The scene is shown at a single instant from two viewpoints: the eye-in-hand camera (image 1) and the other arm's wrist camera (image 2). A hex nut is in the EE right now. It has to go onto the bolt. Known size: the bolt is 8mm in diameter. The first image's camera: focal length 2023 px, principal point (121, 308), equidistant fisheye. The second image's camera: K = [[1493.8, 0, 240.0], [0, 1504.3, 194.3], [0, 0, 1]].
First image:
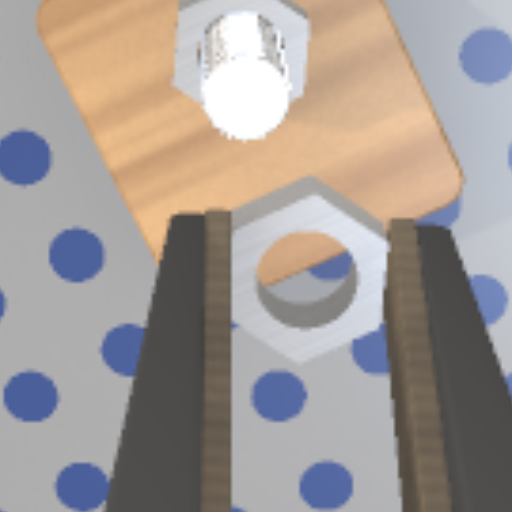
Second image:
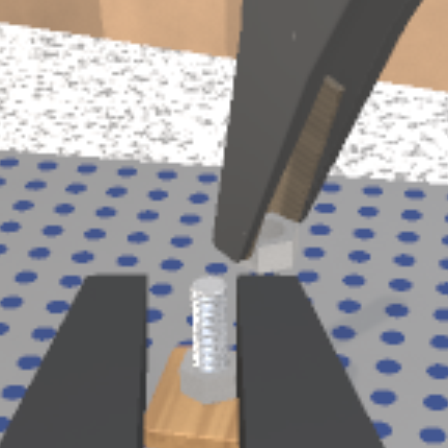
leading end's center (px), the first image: (302, 256)
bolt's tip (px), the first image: (246, 97)
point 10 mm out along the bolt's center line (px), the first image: (249, 123)
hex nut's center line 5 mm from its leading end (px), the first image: (305, 273)
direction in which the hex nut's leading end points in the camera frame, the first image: [0.04, -0.31, 0.95]
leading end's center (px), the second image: (265, 256)
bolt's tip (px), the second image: (209, 285)
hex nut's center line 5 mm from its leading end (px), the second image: (265, 236)
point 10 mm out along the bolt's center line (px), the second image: (208, 245)
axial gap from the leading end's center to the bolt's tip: 9.2 mm
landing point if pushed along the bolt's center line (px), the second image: (265, 293)
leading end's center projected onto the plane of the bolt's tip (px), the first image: (297, 226)
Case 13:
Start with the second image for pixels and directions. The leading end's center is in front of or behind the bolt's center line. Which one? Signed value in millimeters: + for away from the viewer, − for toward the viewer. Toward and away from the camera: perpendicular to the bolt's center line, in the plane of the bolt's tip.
-3.6
